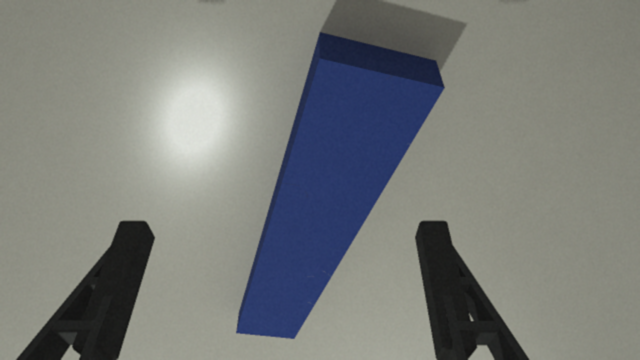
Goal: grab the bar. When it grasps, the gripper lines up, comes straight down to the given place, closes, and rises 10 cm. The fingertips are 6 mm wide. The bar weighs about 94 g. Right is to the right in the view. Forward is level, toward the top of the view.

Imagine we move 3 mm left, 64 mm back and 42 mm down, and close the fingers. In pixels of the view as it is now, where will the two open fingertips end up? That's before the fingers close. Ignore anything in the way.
(212, 231) and (371, 231)

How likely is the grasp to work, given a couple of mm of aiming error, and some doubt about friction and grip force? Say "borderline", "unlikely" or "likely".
likely
